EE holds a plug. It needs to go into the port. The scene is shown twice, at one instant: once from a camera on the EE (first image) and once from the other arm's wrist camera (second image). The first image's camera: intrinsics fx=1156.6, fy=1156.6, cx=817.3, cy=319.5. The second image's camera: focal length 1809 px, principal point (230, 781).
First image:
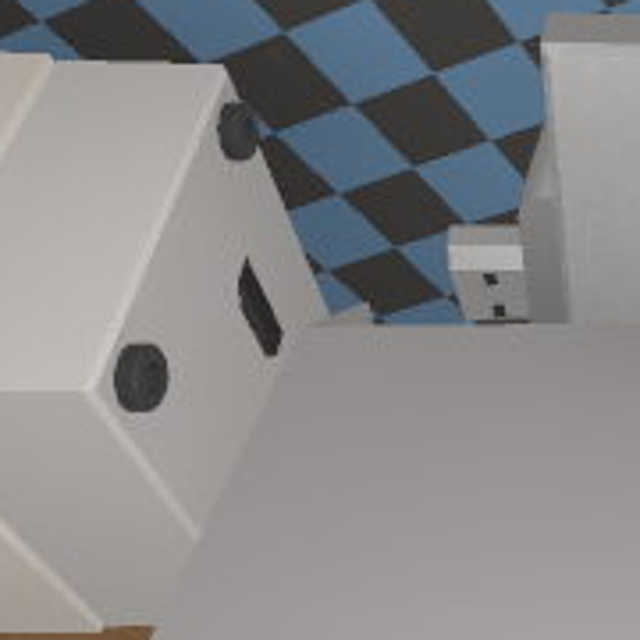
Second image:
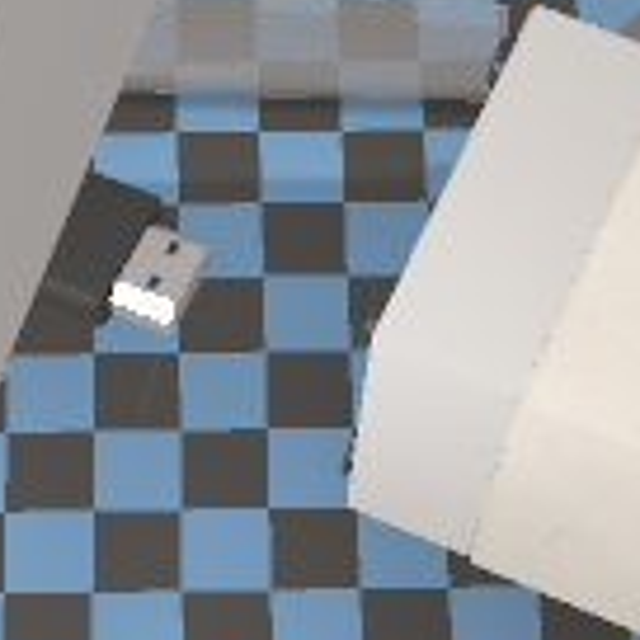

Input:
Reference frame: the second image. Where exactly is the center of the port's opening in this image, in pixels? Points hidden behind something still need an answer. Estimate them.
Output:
(427, 297)
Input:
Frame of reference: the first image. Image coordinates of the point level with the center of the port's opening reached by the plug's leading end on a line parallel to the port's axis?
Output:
(197, 275)
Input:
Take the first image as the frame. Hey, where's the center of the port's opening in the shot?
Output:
(259, 314)
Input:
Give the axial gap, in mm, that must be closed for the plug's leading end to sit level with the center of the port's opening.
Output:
28.5 mm
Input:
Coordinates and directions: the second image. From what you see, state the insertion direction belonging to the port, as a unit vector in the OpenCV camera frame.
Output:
[0.91, 0.40, -0.11]
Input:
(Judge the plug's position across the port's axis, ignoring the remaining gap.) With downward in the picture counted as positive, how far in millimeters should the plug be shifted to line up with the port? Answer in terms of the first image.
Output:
+4.5 mm
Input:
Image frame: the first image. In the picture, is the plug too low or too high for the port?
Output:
It's too high in the picture.
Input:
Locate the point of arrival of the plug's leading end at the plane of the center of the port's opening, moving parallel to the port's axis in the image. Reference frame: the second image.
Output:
(386, 365)
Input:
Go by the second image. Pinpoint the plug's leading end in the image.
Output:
(192, 287)
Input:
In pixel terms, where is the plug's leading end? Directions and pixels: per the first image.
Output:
(458, 279)
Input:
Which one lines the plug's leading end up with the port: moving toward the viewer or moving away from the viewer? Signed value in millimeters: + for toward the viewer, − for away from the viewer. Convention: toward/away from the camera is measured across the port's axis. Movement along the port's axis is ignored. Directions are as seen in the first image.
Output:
-17.3
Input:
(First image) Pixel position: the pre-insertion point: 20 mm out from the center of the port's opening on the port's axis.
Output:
(421, 316)
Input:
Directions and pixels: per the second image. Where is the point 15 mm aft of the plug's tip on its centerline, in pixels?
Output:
(92, 248)
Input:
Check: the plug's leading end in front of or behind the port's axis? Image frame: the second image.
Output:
In front
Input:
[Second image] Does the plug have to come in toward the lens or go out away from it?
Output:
out
